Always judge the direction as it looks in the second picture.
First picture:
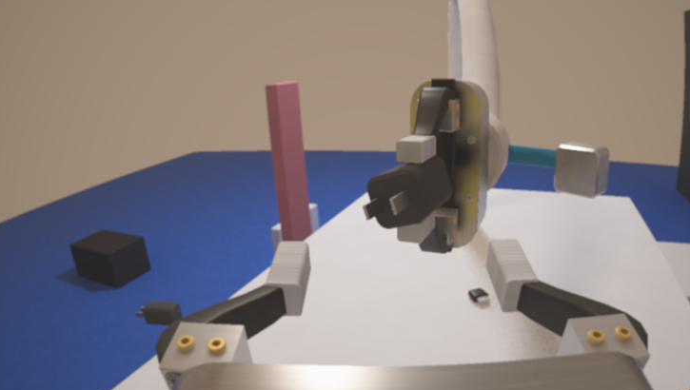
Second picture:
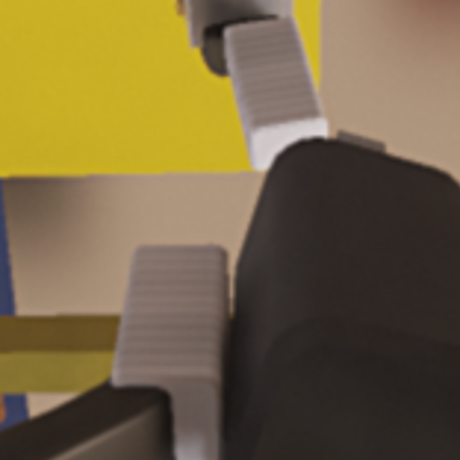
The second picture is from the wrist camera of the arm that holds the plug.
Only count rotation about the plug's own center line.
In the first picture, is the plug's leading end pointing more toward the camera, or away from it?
toward
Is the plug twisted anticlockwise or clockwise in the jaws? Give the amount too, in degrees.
18 degrees clockwise
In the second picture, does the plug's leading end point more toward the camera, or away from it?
away
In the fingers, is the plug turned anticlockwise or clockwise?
clockwise
